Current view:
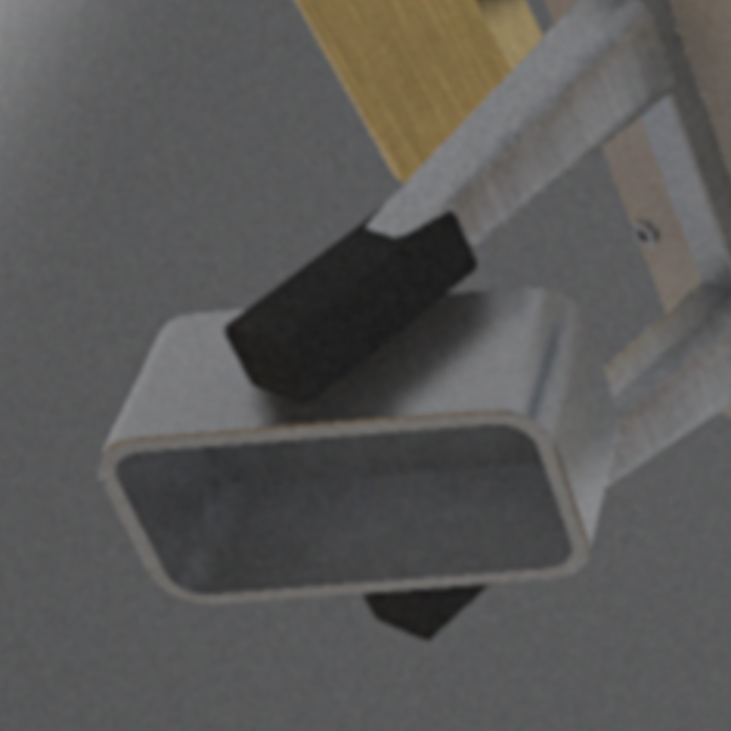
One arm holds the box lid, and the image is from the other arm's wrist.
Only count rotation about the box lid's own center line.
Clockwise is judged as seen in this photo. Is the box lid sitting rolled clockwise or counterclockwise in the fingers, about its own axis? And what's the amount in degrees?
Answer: clockwise, 6°
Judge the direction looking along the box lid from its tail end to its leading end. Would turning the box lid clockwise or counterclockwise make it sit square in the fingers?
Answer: clockwise
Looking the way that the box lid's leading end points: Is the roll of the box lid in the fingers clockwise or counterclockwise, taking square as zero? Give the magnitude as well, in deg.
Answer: counterclockwise, 6°
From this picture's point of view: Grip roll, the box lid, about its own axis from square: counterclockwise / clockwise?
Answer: clockwise
